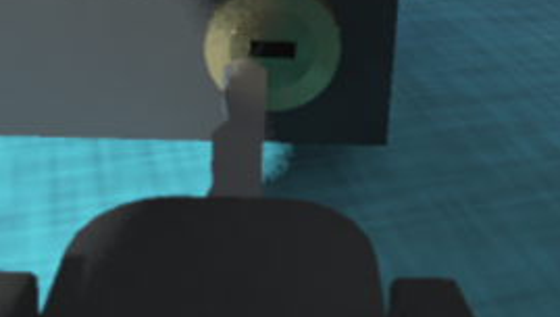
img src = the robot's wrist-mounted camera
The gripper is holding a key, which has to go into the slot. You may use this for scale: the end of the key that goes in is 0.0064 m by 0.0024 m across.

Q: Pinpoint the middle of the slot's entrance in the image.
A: (272, 49)
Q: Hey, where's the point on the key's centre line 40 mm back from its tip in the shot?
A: (222, 265)
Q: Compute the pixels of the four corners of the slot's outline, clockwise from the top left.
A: (249, 39), (296, 41), (295, 59), (248, 57)
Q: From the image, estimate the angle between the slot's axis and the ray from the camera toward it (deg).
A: 24.7°
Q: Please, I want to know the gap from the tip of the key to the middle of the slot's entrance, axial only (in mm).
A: 5.3 mm
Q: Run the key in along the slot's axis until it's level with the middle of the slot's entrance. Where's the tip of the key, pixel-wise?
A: (245, 50)
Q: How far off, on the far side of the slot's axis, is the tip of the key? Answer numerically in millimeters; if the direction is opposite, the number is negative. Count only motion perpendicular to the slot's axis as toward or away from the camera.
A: 0.4
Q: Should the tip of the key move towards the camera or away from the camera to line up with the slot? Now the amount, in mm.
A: Towards, 0.4 mm
